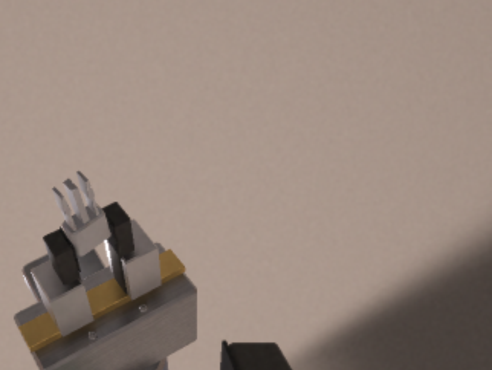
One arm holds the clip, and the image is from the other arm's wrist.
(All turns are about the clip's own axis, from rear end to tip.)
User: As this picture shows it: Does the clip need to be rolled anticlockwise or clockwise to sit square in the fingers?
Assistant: clockwise
